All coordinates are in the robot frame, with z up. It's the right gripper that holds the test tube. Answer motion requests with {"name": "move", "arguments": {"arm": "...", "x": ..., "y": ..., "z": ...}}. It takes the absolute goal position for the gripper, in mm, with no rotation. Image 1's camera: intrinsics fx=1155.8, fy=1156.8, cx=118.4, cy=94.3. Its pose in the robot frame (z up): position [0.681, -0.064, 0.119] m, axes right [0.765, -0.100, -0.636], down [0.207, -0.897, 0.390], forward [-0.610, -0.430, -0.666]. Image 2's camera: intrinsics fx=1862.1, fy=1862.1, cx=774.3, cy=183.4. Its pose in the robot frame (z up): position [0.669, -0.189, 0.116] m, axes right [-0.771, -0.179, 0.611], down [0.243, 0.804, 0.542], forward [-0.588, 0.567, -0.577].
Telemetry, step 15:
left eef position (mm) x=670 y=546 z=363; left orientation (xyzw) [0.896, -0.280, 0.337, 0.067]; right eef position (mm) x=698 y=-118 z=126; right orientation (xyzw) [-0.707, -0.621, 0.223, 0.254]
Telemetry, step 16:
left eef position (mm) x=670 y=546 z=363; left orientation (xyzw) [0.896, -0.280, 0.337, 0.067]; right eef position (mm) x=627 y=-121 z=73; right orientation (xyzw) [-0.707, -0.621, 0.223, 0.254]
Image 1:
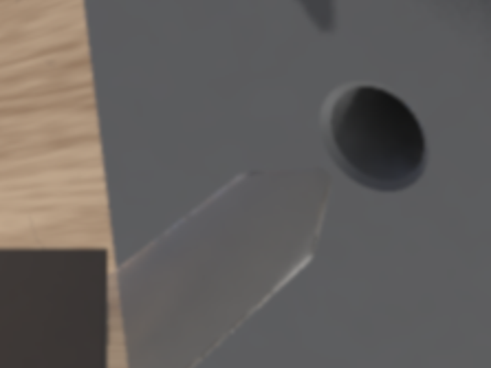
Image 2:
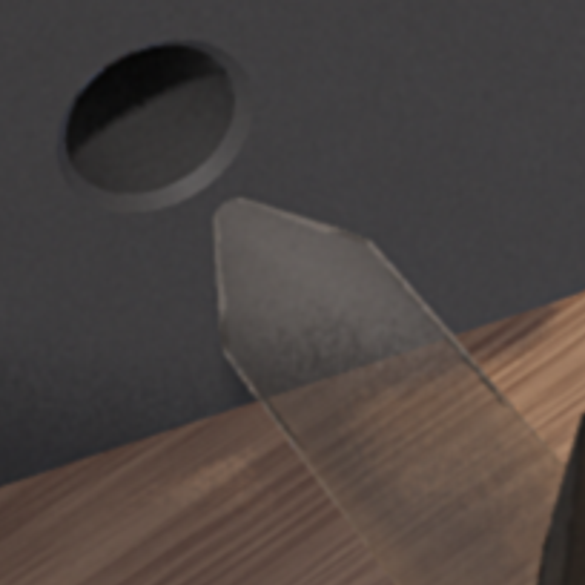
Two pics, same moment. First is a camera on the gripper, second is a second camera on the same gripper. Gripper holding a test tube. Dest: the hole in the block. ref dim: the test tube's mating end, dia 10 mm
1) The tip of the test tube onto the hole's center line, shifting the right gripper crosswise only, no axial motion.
{"name": "move", "arguments": {"arm": "right", "x": 627, "y": -121, "z": 73}}
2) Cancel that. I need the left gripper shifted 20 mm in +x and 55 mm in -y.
{"name": "move", "arguments": {"arm": "left", "x": 690, "y": 491, "z": 363}}
